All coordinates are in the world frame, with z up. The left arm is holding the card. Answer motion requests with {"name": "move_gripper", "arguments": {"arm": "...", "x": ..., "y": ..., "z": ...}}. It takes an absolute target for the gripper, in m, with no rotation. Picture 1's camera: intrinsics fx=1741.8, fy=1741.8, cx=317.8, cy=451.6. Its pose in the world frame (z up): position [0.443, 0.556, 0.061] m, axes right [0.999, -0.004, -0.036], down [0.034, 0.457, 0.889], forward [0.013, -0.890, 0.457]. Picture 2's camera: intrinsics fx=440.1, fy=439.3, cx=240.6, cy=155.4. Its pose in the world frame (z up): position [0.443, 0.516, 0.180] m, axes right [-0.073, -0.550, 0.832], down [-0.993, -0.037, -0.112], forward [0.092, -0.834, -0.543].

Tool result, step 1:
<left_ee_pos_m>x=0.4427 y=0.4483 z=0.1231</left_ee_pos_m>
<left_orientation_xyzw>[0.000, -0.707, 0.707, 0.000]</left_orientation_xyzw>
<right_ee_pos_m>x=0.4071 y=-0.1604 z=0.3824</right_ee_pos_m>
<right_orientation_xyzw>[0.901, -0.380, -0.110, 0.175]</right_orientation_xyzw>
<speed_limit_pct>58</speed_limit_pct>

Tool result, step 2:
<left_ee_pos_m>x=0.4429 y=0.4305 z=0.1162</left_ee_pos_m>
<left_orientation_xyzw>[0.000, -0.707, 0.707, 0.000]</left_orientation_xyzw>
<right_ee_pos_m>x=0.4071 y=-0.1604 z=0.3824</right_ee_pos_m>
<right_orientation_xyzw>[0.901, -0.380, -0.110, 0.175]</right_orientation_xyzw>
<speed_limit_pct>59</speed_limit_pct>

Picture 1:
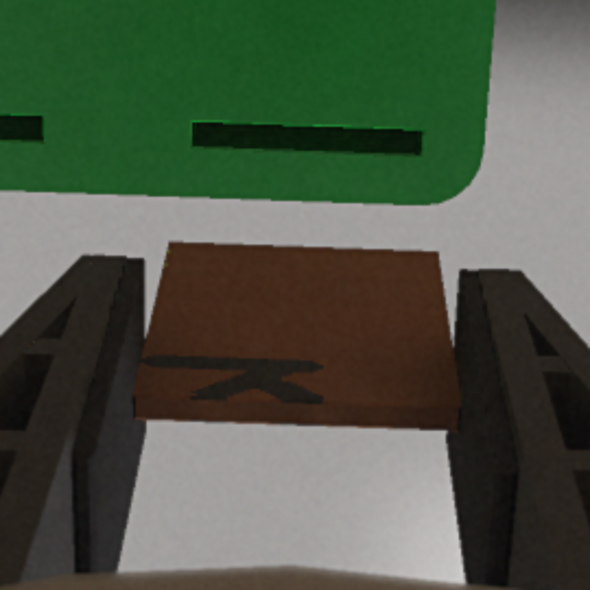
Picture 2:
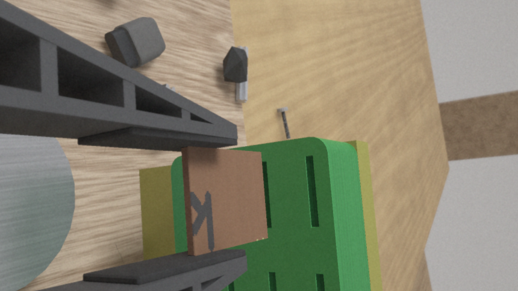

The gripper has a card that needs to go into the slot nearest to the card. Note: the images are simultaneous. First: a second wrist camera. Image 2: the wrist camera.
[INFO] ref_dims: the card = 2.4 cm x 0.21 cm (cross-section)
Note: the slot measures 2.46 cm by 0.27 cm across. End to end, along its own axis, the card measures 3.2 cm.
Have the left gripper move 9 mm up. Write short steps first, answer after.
Now at x=0.4429 y=0.4305 z=0.1162
Move by x=0.0000 y=0.0000 z=0.0090
x: 0.4429 + 0.0000 = 0.4429
y: 0.4305 + 0.0000 = 0.4305
z: 0.1162 + 0.0090 = 0.1252
So: {"name": "move_gripper", "arguments": {"arm": "left", "x": 0.4429, "y": 0.4305, "z": 0.1252}}

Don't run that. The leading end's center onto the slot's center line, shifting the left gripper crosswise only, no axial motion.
{"name": "move_gripper", "arguments": {"arm": "left", "x": 0.4429, "y": 0.4305, "z": 0.1159}}

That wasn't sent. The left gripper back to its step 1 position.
{"name": "move_gripper", "arguments": {"arm": "left", "x": 0.4427, "y": 0.4483, "z": 0.1231}}
